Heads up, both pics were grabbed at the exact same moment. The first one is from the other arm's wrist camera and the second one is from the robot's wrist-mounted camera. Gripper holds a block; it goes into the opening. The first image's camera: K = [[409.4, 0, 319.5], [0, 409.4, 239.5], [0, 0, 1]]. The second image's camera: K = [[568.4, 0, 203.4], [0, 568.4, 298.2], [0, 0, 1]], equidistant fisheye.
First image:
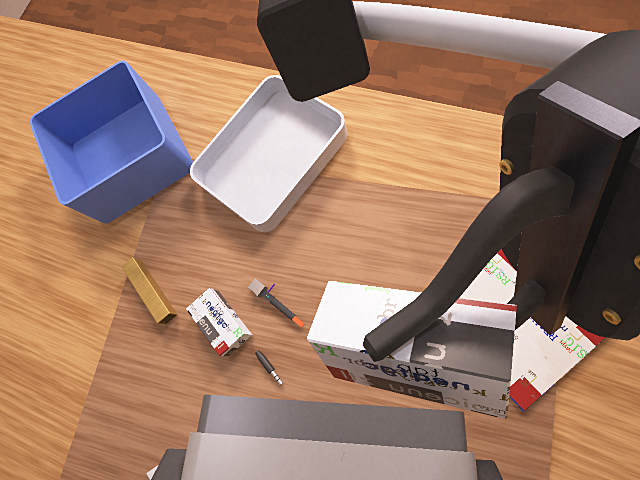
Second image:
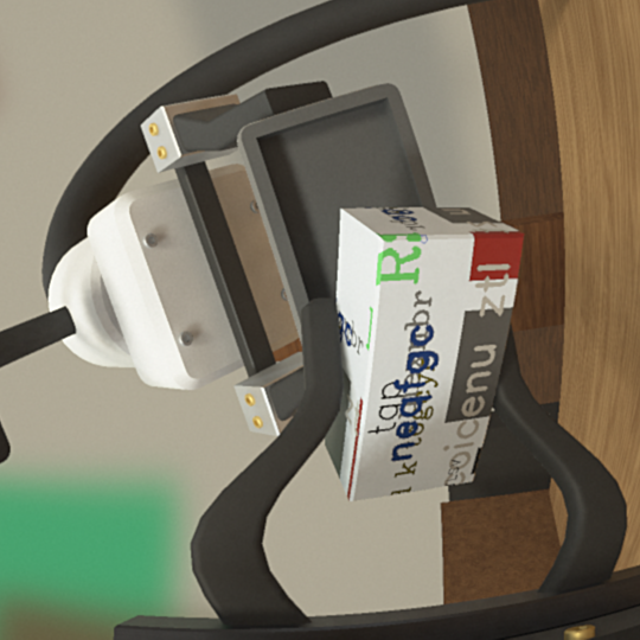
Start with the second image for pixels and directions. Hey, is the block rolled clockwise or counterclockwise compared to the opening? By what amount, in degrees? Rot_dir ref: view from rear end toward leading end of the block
clockwise, 17 deg

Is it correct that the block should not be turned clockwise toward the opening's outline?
Yes

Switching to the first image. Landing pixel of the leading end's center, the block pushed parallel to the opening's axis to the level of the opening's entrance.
[406, 415]

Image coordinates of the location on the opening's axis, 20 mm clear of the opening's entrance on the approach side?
[335, 337]

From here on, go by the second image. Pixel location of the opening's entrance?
[361, 237]

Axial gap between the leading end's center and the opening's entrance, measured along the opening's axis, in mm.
9.3 mm

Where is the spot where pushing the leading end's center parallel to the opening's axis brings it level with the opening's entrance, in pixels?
[388, 322]

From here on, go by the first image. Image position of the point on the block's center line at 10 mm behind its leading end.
[412, 347]

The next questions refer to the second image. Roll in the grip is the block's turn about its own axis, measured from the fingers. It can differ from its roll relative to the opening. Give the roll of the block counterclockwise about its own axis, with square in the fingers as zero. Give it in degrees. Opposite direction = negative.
-1

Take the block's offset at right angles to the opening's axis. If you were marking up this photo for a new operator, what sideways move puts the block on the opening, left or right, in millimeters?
Left, 7.0 mm

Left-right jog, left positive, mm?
7.0 mm

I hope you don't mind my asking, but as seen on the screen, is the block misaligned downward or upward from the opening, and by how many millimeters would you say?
Downward, 19.0 mm

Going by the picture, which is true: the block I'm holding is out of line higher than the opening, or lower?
lower

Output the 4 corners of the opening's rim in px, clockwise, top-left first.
[255, 137], [387, 97], [456, 335], [330, 375]

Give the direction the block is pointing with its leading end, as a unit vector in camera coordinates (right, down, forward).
[-0.08, -0.36, 0.93]

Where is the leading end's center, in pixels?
[395, 331]

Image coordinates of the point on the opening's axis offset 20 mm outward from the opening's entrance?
[376, 244]

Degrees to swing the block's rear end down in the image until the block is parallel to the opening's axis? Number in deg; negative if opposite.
-12

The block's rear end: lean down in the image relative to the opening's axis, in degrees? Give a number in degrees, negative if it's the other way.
12

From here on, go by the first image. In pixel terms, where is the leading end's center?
[405, 379]

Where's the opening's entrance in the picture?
[332, 410]
